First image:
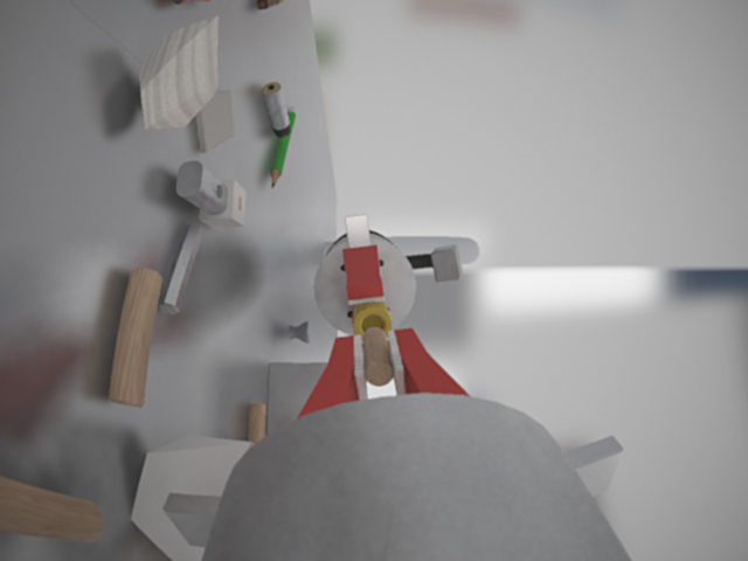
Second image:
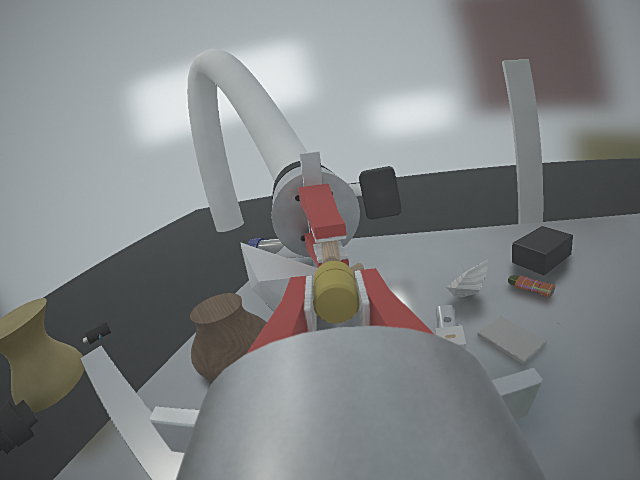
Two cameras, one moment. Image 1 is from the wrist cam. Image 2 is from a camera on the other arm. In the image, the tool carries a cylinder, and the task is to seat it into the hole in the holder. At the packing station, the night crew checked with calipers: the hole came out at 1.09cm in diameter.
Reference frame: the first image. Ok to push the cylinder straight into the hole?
Yes. It's lined up and straight, so guide it straight in.
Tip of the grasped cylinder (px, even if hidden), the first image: [374, 337]
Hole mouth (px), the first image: [372, 326]
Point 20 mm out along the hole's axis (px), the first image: [375, 340]
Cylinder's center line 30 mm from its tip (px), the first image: [378, 365]
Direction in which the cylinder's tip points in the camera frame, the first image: [-0.04, -0.19, 0.98]
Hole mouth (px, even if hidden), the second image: [333, 278]
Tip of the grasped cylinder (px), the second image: [331, 265]
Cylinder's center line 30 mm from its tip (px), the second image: [329, 244]
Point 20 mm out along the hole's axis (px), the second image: [332, 261]
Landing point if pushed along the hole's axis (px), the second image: [333, 278]
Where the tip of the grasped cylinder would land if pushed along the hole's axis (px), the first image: [372, 326]
